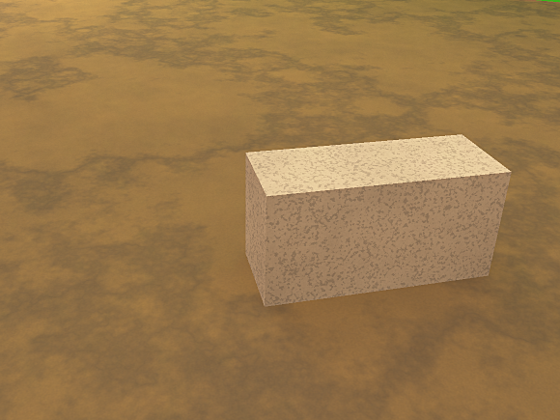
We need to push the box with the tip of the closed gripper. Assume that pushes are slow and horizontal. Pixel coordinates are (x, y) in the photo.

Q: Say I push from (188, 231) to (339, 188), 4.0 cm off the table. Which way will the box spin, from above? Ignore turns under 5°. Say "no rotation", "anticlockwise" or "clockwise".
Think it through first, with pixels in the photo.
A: In the photo, it goes mostly right.
The center of mass is at (369, 215). Projected to the push's height, it's at (373, 178).
The push's line passes through the center of mass.
Pushing right, through the center of mass, slides it with almost no turn.
Answer: no rotation
